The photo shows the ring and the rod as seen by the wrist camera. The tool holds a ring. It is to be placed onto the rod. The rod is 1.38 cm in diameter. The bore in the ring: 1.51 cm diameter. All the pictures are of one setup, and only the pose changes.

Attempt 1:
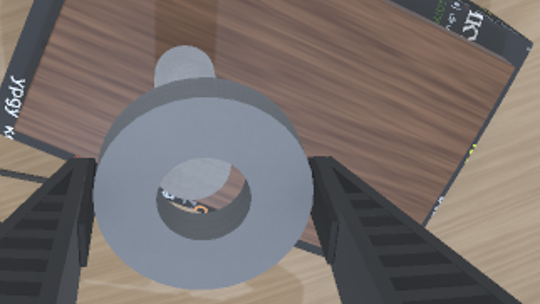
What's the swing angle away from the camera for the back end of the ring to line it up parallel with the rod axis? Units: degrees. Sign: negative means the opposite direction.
1
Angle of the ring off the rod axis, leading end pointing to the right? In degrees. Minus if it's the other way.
0
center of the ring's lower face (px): (201,174)

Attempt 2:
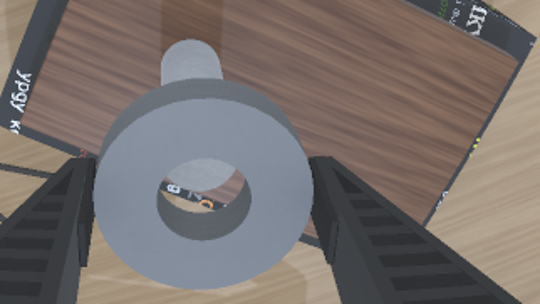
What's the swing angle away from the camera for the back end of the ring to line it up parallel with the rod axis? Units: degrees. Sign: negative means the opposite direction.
0
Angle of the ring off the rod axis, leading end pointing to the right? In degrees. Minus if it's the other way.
0
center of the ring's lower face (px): (201,174)

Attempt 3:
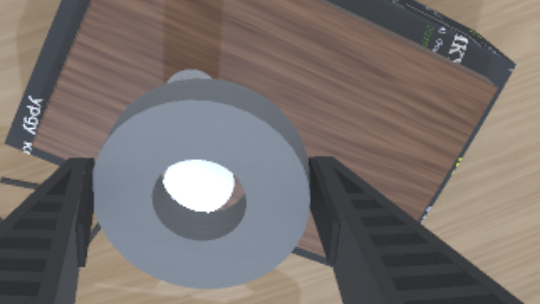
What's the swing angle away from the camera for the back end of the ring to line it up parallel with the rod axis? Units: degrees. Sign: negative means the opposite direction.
0
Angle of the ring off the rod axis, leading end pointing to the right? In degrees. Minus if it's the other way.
9
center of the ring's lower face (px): (205,174)

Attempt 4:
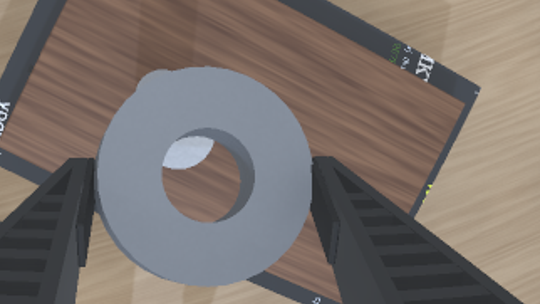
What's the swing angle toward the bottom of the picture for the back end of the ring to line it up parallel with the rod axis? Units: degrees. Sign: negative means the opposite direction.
20
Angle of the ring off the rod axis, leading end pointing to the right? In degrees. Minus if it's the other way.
-6
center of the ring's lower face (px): (197,180)

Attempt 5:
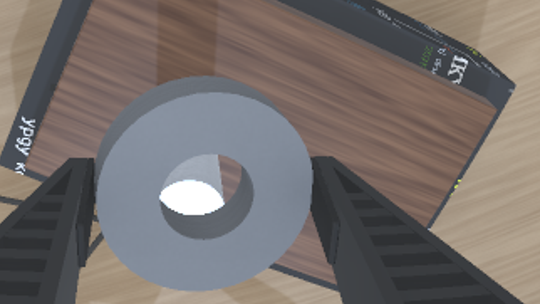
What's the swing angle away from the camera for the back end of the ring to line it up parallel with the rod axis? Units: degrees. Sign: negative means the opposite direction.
3
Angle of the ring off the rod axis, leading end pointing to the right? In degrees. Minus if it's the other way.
-8
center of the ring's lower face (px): (197,175)
